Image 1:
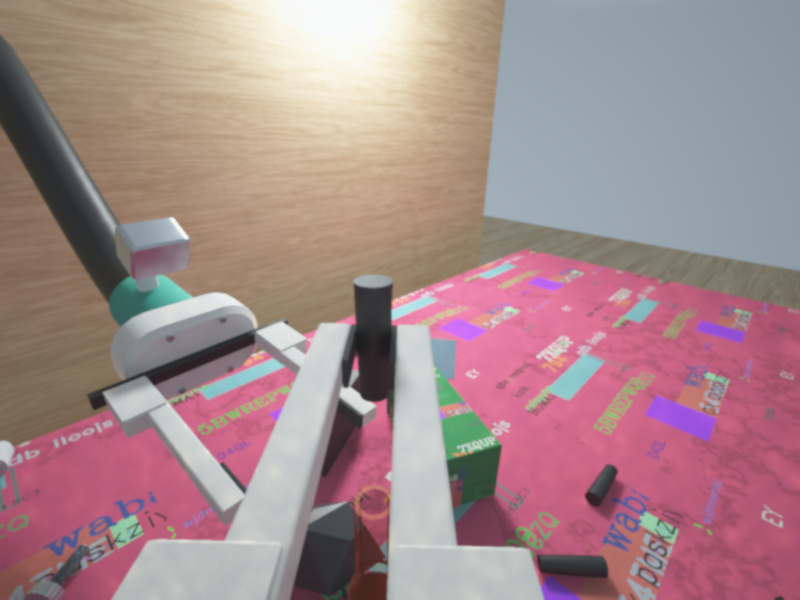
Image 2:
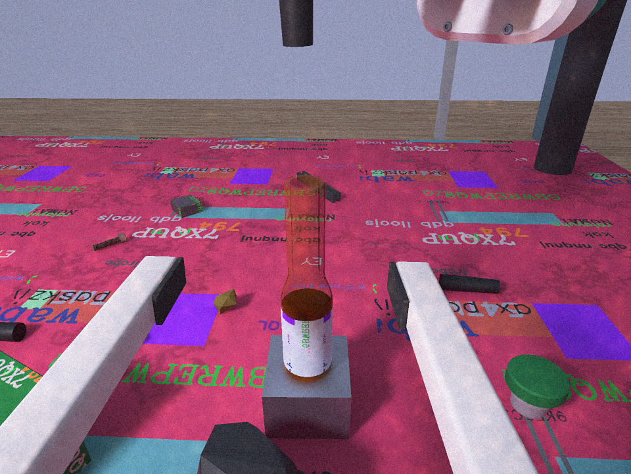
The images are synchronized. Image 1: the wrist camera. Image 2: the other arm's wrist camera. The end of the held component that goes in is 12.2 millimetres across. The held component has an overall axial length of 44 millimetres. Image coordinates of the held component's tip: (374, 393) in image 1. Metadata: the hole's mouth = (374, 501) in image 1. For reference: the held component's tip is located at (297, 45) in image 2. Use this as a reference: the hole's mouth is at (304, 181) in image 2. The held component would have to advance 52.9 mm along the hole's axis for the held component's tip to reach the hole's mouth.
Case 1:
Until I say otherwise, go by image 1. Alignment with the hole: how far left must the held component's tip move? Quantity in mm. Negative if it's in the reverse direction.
0
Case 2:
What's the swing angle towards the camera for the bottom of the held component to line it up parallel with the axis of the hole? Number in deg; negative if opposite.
-1.7
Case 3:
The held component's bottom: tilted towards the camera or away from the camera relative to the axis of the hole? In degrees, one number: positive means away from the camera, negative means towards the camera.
-1.7
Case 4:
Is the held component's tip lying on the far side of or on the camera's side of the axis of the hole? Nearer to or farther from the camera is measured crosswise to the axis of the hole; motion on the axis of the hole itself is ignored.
far side
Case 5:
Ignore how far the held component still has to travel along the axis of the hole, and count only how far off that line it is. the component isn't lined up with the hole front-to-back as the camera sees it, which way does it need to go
forward, toward the camera
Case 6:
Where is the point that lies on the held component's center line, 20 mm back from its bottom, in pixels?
(373, 345)
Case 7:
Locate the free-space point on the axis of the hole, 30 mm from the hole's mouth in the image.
(373, 445)
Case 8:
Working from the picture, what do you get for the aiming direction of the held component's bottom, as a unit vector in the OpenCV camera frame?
[-0.01, 0.93, 0.36]
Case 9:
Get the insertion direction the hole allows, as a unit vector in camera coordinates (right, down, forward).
[-0.02, 0.92, 0.39]
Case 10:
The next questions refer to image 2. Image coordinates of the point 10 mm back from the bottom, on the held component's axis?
(296, 13)
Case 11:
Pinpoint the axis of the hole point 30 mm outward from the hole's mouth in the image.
(303, 109)
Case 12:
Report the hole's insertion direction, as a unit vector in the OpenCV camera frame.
[0.01, 0.88, 0.48]
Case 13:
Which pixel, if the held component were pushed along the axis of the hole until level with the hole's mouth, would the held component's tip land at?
(300, 182)
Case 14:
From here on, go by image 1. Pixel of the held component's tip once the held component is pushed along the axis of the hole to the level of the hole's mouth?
(375, 497)
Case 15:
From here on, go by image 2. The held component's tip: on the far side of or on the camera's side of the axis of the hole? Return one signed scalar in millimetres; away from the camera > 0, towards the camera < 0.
-1
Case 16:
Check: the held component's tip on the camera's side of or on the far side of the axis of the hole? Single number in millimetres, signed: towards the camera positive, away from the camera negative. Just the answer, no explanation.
+1
